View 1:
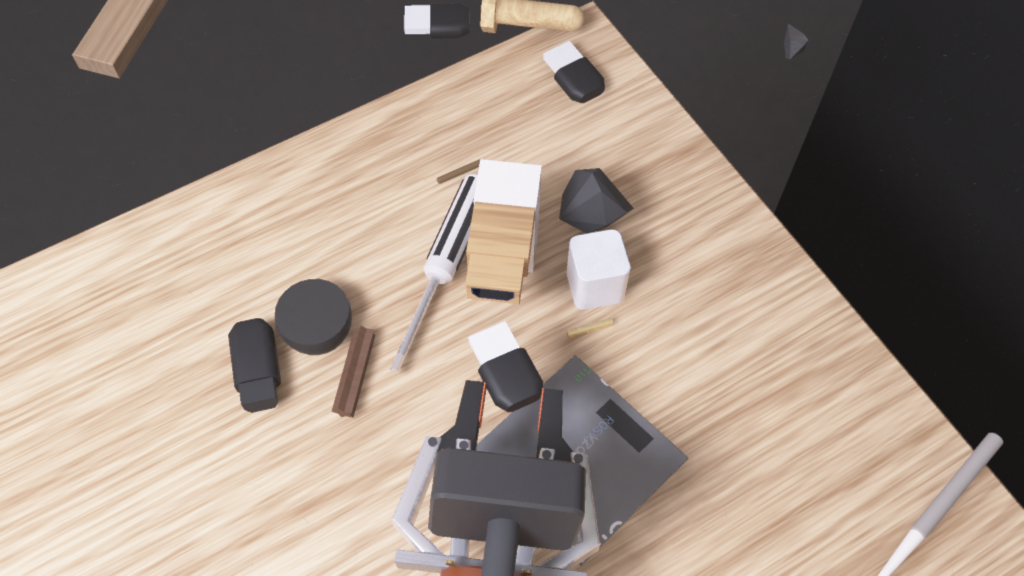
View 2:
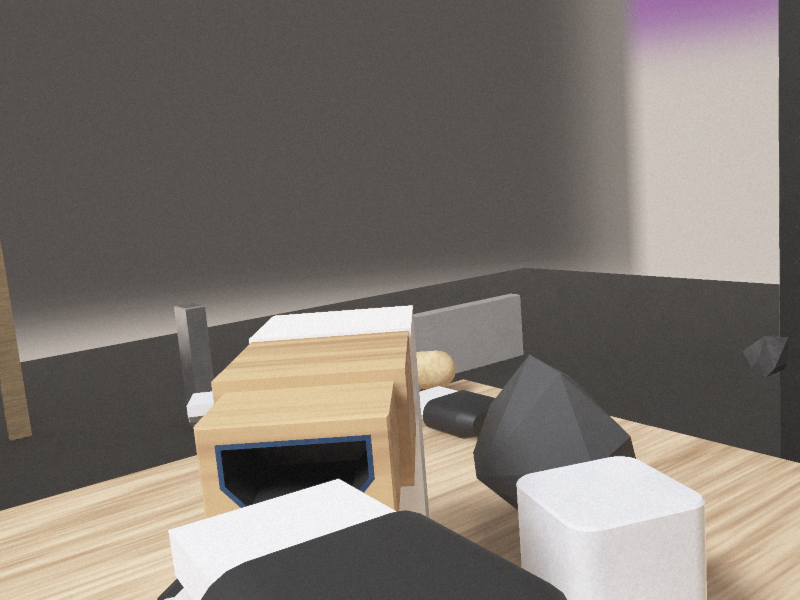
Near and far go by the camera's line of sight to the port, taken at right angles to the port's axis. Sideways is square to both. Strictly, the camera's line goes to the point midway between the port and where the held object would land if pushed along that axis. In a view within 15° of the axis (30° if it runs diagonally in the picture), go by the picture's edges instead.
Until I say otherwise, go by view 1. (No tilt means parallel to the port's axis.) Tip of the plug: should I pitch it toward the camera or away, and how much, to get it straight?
Toward, 6°
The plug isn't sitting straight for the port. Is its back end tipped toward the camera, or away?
Toward
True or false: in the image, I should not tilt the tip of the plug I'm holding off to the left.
True
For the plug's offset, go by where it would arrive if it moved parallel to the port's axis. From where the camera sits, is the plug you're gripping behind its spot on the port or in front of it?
In front
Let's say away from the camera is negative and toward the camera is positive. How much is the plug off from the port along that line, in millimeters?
+2 mm
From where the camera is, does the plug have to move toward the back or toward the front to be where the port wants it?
back
